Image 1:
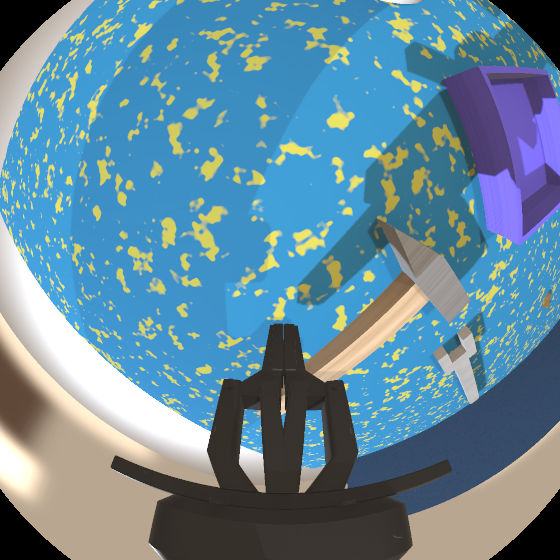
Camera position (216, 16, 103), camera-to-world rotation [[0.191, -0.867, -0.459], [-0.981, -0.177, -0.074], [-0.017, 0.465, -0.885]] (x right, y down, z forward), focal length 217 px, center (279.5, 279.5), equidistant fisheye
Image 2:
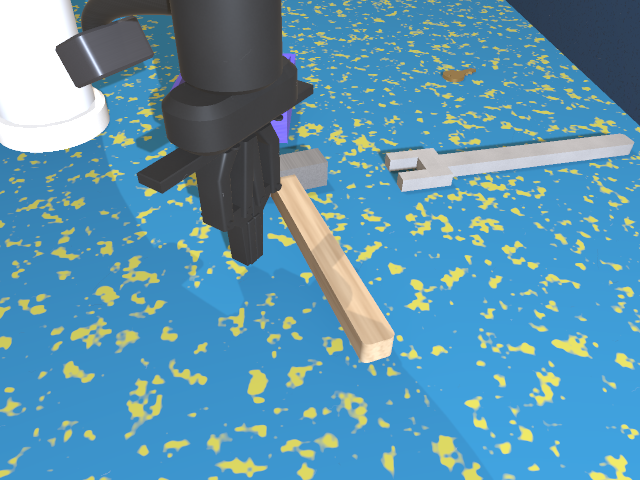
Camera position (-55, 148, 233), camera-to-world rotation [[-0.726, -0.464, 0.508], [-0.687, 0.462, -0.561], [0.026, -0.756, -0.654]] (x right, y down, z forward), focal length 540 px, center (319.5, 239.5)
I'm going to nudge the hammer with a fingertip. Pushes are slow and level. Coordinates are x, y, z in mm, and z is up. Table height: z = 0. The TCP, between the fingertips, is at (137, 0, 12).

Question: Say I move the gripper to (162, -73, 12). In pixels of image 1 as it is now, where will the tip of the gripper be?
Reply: (412, 314)

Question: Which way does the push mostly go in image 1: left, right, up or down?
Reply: right

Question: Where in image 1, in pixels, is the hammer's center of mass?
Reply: (420, 289)

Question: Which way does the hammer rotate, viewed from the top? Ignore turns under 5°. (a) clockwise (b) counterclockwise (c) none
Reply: b

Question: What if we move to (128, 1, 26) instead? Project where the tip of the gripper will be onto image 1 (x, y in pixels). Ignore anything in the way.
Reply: (279, 361)
